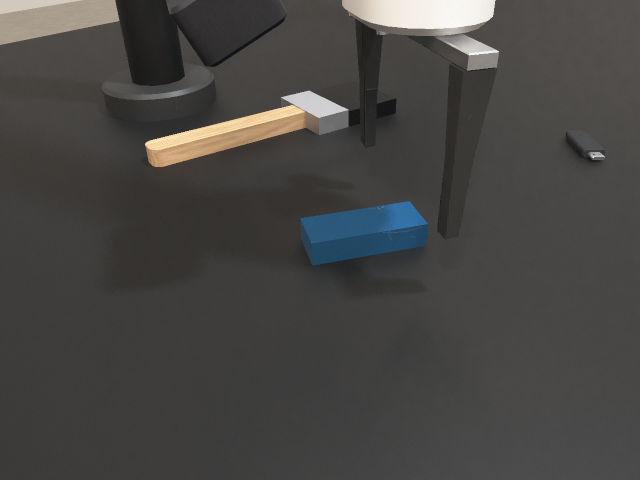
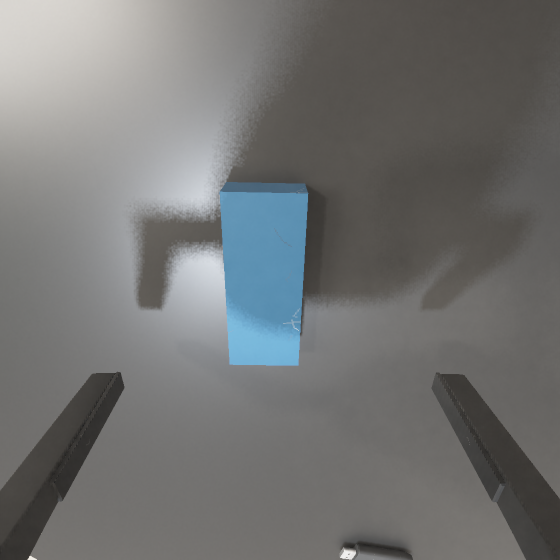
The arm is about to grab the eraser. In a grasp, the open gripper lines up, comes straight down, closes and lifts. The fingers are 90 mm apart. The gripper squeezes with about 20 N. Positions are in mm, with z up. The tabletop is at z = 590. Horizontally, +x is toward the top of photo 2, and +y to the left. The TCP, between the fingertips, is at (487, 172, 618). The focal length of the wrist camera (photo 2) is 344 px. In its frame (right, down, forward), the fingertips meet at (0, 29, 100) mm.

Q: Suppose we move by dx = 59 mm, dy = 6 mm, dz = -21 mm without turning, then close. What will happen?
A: The fingers miss it, and close on air.

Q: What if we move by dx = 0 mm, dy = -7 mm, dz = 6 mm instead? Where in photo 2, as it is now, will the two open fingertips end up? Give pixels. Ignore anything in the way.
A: (138, 395) and (466, 396)

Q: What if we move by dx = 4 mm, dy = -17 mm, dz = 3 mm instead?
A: (175, 377) and (501, 377)

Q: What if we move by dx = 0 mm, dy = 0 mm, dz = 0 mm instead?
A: (124, 379) and (434, 380)

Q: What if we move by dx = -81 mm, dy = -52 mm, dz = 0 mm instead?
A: (296, 534) and (523, 534)

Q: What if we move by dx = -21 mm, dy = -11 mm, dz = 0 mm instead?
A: (172, 429) and (455, 430)
